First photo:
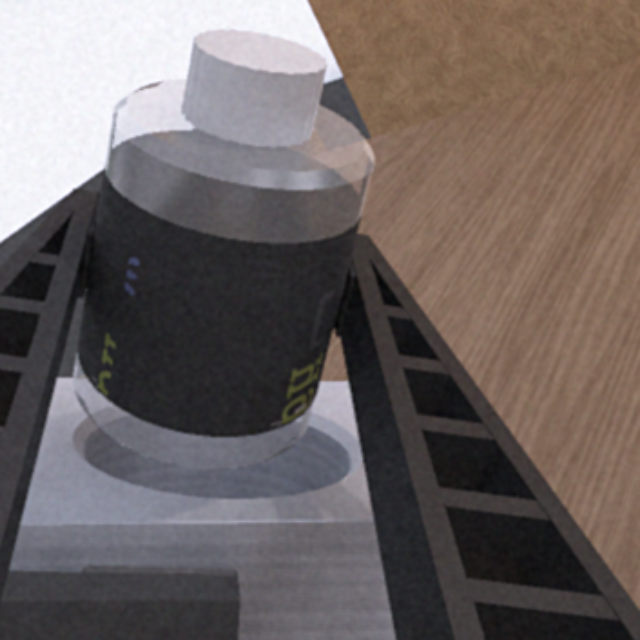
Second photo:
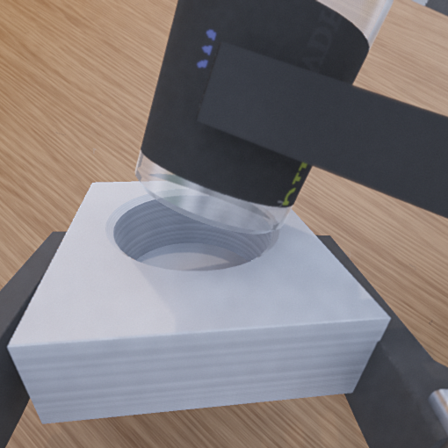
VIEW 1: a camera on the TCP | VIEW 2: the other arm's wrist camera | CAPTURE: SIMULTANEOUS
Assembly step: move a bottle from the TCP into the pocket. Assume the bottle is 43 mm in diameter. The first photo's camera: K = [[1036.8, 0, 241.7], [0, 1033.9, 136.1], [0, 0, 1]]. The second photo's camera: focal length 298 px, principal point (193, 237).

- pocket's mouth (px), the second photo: (192, 219)
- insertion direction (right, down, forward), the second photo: [-0.01, 0.86, 0.51]
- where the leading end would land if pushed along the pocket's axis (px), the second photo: (207, 228)
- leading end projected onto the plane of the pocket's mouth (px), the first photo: (188, 446)
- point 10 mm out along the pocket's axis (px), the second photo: (193, 189)

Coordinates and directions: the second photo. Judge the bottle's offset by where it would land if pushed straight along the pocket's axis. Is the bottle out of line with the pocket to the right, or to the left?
right
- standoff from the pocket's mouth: 9 mm

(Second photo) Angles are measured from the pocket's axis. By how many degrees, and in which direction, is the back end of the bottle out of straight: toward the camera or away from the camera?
7°, away from the camera

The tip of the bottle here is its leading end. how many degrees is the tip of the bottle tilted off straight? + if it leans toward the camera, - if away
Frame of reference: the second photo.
+7°
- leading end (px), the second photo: (208, 199)
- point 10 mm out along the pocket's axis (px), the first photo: (221, 386)
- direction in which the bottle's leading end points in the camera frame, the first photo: [-0.18, 0.92, 0.35]
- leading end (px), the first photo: (191, 396)

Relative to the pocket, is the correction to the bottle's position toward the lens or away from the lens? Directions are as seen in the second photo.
Away from the lens
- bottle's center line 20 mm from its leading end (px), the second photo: (234, 128)
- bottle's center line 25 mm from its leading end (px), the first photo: (215, 276)

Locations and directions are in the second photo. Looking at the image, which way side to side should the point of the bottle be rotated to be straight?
Right

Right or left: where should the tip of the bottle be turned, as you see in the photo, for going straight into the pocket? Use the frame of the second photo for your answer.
right
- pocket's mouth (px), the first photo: (218, 439)

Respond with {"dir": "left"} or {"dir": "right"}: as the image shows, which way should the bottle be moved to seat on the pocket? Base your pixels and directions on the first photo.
{"dir": "right"}

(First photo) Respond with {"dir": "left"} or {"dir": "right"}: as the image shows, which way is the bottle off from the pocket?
{"dir": "left"}

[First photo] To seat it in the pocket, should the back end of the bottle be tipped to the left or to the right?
left

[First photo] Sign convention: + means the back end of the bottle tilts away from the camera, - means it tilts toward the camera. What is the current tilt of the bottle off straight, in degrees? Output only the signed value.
-18

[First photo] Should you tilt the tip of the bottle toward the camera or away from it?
toward
